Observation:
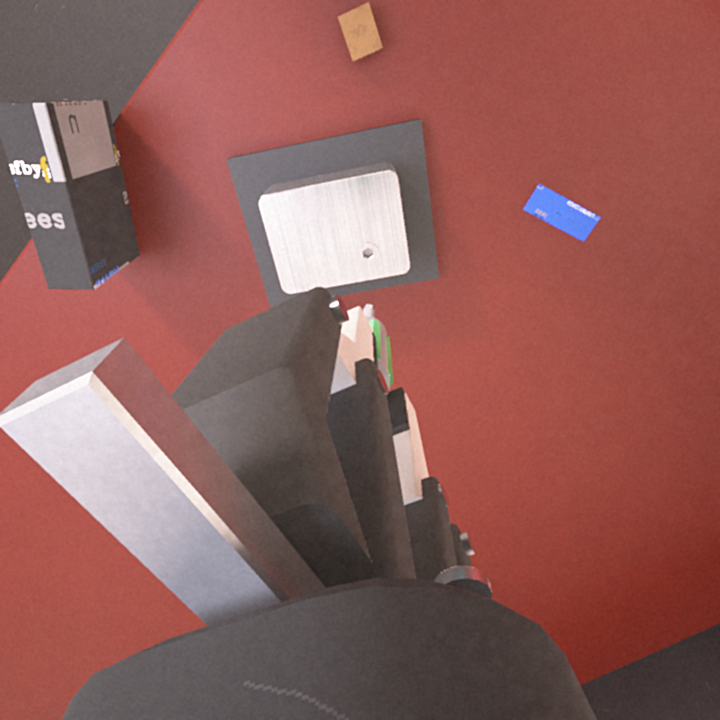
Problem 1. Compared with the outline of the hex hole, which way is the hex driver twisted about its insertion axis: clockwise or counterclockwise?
It's twisted counterclockwise.

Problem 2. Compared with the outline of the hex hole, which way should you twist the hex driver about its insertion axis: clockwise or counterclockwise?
Twist it clockwise.

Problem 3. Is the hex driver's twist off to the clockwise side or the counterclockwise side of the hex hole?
counterclockwise

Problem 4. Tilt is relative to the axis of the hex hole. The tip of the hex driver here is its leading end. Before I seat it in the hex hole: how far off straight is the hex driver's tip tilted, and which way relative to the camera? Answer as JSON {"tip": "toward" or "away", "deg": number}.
{"tip": "away", "deg": 13}

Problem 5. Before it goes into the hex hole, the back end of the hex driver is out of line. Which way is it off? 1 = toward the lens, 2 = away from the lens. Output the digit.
1
